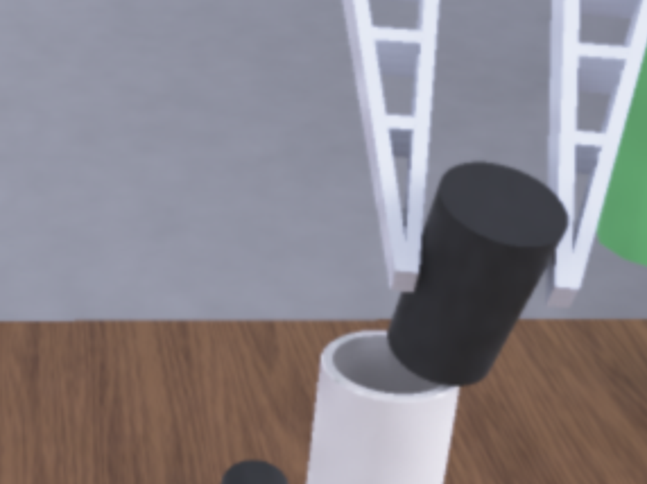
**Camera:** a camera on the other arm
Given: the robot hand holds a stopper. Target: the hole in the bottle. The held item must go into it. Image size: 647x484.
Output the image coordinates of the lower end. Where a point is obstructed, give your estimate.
[439, 347]
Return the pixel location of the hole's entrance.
[390, 363]
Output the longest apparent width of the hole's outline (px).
118
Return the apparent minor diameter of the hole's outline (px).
57
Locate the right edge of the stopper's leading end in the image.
[492, 363]
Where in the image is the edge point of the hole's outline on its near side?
[385, 393]
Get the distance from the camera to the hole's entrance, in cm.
27.1 cm
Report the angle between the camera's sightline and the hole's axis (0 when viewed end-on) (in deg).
60
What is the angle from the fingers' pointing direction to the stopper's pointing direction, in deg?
66
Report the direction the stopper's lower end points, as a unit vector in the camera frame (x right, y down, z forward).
[-0.16, 0.73, 0.67]
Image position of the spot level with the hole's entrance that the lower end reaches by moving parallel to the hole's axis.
[436, 365]
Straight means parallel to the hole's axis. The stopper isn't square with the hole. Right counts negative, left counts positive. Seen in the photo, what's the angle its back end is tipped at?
-11°
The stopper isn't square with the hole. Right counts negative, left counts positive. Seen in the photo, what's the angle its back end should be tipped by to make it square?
11°
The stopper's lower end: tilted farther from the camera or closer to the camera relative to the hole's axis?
farther
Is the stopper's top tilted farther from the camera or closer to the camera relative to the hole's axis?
closer
